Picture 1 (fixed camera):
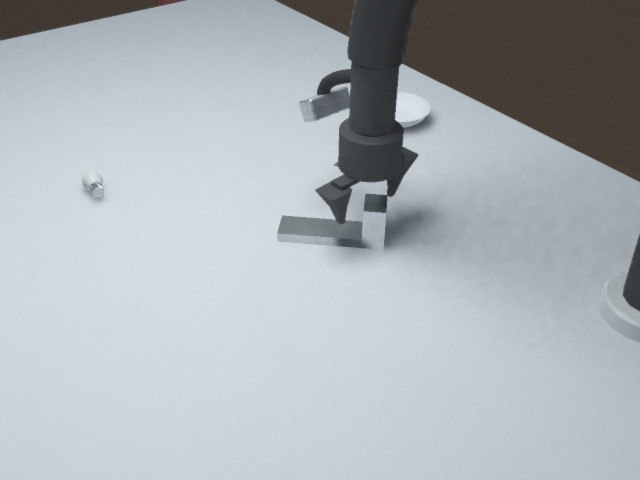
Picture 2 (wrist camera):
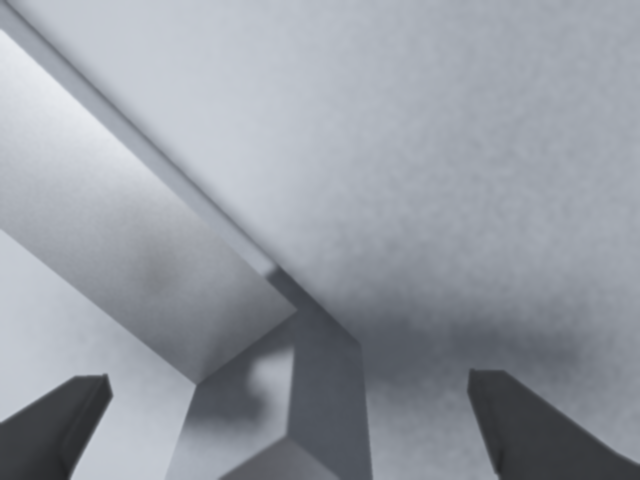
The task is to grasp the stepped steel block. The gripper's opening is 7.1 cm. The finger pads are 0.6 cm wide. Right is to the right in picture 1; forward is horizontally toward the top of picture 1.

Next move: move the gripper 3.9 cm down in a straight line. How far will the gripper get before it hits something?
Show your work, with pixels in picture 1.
Path of the gripper's tip: [366, 208] to [364, 237]
Height above the table: 3.0 cm to -0.9 cm
After 2.1 cm, a finger hits the stepped steel block at [344, 238].
Answer: About 2.1 cm
